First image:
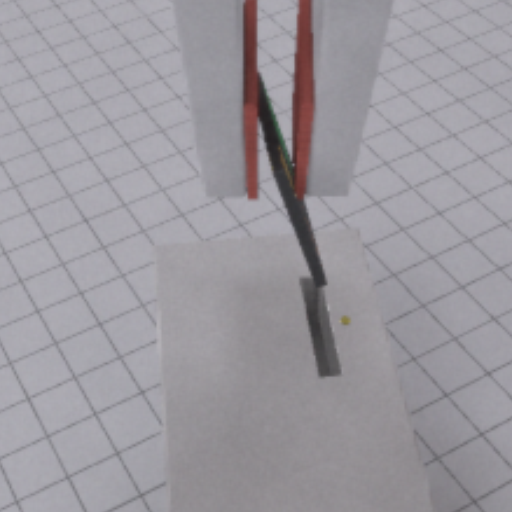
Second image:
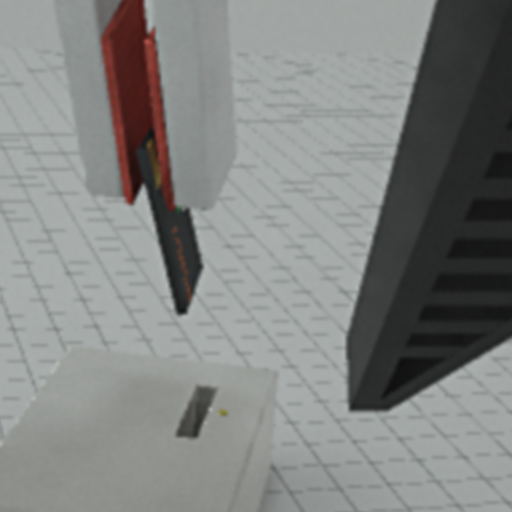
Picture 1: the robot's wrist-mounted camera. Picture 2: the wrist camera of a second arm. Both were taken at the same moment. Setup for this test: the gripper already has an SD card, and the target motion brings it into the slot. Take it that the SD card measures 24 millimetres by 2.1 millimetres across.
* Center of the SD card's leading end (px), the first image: (308, 237)
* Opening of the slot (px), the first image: (319, 323)
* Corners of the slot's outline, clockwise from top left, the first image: (299, 276), (320, 275), (342, 374), (319, 376)
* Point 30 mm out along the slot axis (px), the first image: (325, 218)
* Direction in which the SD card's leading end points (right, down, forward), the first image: [0.32, 0.61, 0.73]
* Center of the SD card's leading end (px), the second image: (190, 291)
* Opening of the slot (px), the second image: (196, 410)
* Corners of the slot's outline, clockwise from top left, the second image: (197, 384), (218, 387), (196, 438), (173, 435)
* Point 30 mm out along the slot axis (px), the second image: (205, 267)
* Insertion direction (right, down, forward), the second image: [-0.06, 0.89, 0.45]
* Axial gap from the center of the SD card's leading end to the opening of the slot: 24.5 mm
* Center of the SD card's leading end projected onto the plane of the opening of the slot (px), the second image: (184, 406)
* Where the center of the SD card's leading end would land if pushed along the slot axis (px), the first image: (305, 320)

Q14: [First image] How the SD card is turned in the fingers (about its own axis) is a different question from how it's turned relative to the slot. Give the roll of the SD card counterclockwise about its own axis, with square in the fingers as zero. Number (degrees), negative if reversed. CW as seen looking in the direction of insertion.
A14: 10

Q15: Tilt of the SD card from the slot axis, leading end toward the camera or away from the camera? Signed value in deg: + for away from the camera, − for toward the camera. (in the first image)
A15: 7

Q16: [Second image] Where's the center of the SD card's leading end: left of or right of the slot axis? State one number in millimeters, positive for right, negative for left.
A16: -2.6

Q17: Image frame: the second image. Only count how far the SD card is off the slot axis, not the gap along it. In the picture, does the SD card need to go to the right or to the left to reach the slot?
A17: It needs to go to the right.
